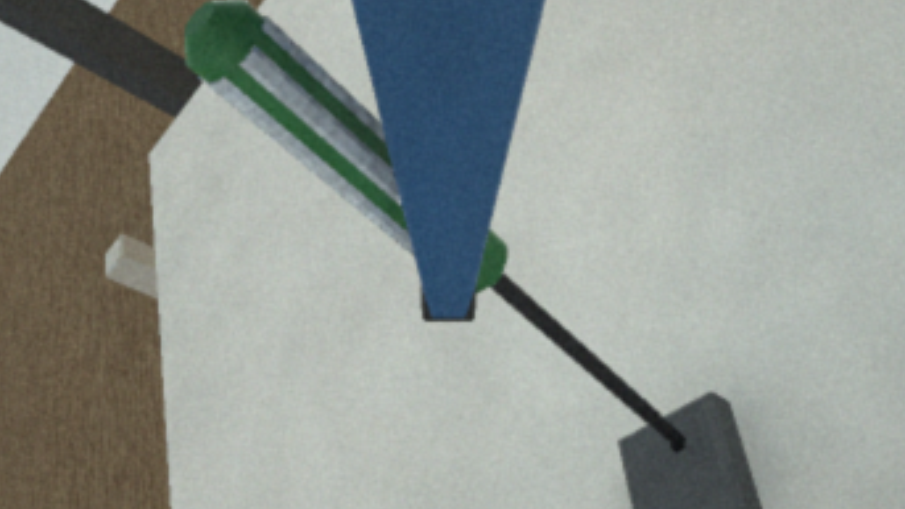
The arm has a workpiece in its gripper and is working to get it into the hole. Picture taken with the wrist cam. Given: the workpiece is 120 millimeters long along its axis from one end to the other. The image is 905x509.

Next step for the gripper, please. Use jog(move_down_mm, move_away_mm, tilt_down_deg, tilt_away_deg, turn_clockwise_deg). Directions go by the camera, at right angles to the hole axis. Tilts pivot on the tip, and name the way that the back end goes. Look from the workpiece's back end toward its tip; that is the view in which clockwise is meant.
jog(0.6, 0.8, 9, 4, -2)
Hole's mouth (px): (677, 443)
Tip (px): (678, 440)
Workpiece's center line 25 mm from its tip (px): (614, 383)
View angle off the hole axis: 39°
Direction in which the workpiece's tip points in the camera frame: [0.60, 0.48, 0.64]
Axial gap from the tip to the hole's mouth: 1 mm
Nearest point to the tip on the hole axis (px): (674, 441)
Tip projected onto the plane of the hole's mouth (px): (682, 442)
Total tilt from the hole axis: 10°
